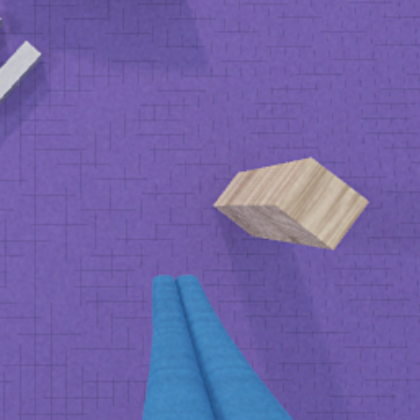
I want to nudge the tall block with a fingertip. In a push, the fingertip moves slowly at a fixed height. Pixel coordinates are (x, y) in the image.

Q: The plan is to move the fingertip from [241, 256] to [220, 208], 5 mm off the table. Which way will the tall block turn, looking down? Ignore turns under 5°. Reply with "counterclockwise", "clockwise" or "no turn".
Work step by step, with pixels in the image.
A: In the image, it goes mostly up.
The center of mass is at [276, 203]. Projected to the push's height, it's at [247, 204].
The push's line passes left of the center of mass.
Pushing up, left of the center of mass, turns it clockwise.
Answer: clockwise
